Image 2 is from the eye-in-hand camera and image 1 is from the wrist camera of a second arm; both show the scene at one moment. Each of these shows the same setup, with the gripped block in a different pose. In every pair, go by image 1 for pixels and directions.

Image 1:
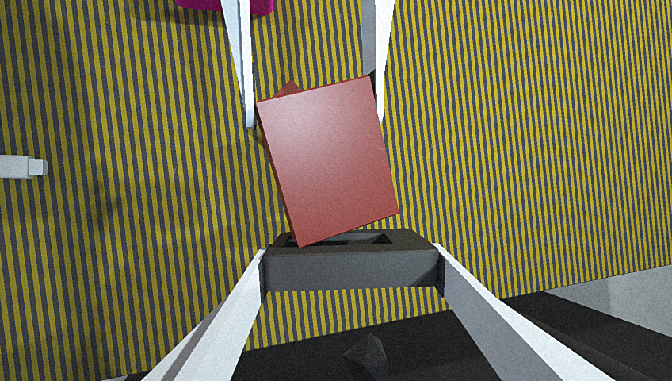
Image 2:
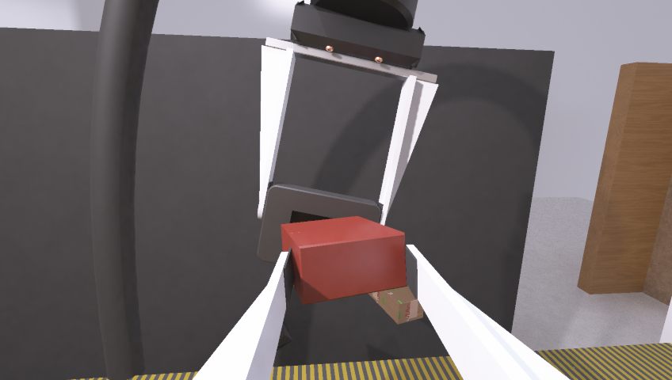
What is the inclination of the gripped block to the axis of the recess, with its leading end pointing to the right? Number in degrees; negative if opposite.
13
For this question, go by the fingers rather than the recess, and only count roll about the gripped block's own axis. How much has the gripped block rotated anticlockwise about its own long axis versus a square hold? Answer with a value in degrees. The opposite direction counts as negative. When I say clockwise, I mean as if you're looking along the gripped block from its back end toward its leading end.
1
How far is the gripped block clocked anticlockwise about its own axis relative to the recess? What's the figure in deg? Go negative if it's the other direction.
14
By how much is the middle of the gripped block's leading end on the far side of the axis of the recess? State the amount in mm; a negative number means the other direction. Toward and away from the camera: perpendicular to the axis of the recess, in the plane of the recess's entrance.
0
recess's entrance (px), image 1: (336, 239)

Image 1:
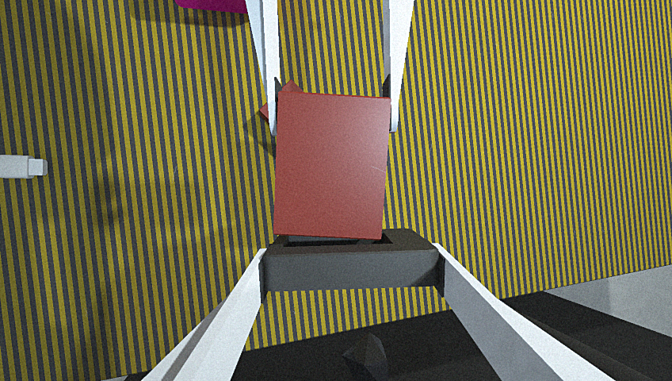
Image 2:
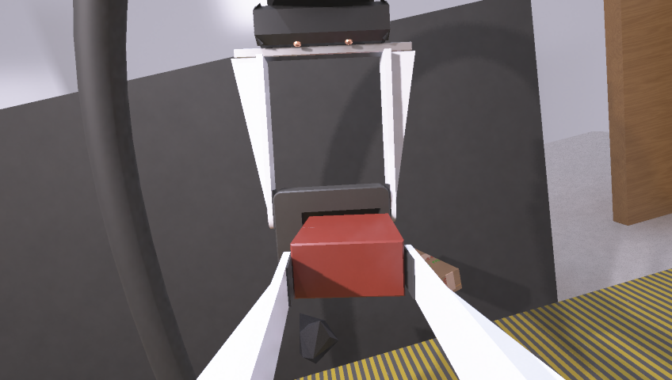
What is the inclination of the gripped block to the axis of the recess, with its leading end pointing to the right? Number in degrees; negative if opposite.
-5
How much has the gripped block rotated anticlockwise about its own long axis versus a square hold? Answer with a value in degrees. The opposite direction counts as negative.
0
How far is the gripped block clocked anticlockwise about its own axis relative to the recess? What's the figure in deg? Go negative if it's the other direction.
0
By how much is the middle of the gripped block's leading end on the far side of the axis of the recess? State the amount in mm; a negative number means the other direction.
2
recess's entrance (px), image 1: (336, 239)

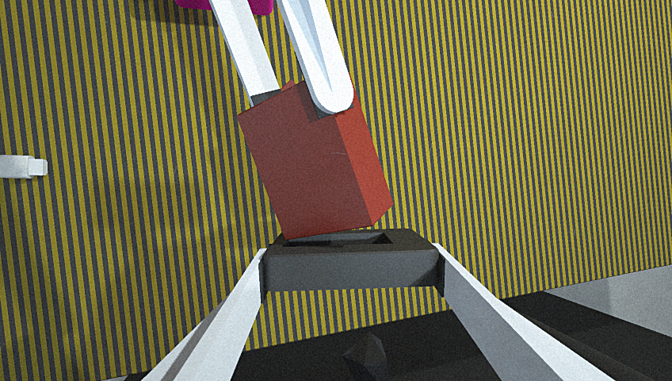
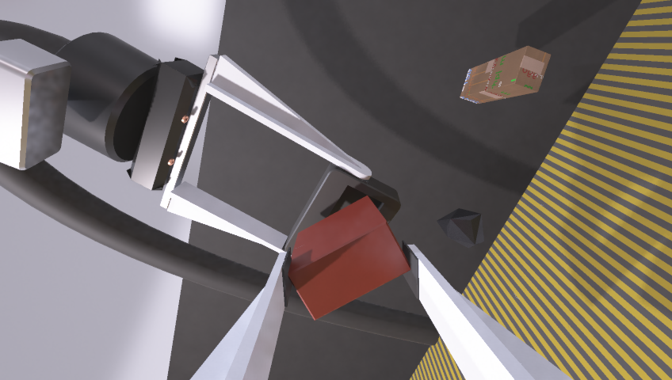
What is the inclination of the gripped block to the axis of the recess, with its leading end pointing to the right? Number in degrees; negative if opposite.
18
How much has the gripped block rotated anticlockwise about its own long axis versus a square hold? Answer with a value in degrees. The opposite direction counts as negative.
26
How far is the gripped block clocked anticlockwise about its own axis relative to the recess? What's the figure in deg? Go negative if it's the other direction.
-33
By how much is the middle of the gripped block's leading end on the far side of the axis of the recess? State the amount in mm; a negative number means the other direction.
-2
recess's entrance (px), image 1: (336, 239)

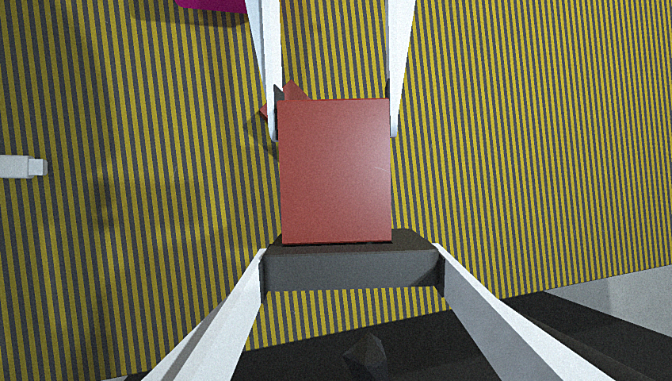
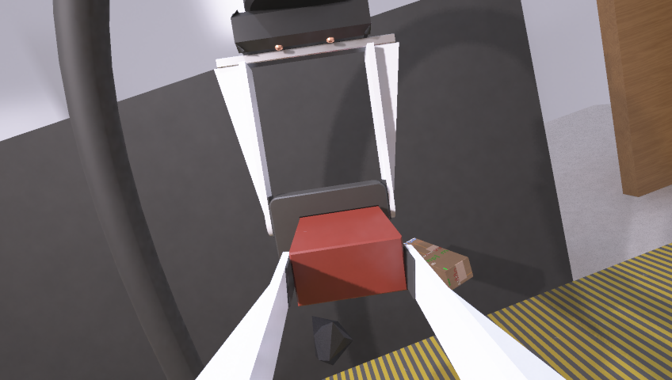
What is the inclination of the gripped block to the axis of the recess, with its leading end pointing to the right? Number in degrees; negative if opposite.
0
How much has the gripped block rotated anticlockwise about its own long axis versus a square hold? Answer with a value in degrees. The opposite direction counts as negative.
5
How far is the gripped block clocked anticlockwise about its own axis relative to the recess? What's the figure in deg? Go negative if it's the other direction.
0
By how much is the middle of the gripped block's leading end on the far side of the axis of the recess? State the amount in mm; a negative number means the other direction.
0
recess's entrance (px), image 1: (336, 239)

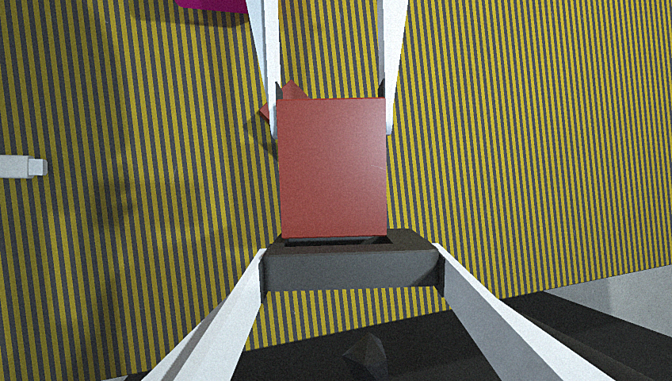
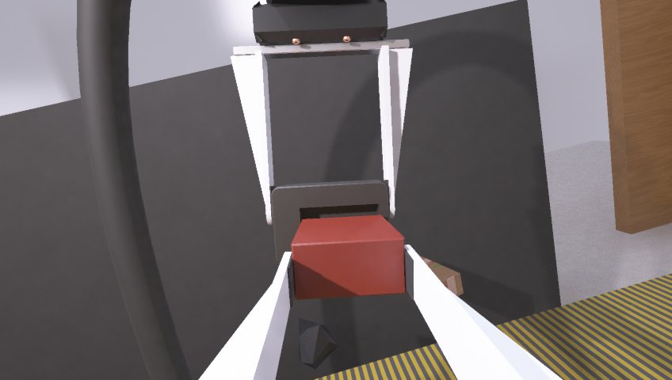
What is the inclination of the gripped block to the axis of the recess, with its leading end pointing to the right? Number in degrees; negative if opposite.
0
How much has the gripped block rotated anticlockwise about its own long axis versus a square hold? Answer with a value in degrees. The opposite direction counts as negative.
0
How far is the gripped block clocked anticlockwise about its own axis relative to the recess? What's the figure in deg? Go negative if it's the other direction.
0
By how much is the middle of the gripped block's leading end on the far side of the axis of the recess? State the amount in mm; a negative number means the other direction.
7
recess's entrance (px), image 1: (336, 239)

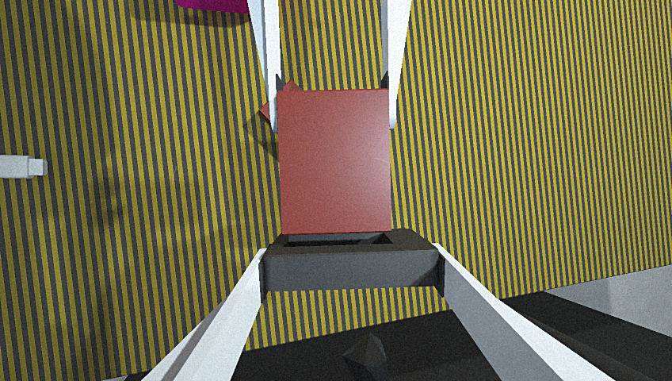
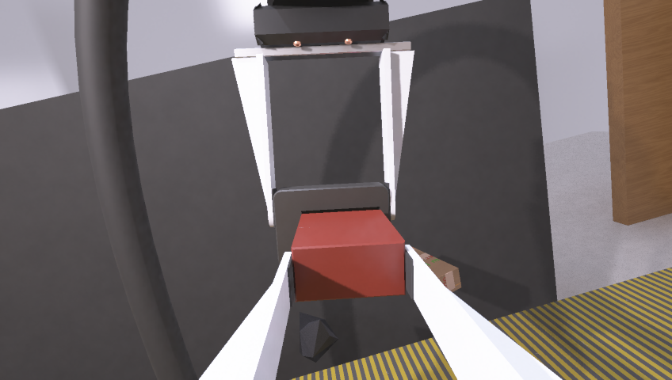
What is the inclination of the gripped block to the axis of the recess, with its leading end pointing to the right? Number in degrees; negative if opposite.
0
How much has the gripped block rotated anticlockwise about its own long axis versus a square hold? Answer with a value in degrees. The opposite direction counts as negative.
0
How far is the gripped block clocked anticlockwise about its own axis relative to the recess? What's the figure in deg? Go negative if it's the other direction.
0
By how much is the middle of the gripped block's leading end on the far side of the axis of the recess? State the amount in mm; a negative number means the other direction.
0
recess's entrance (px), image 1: (336, 239)
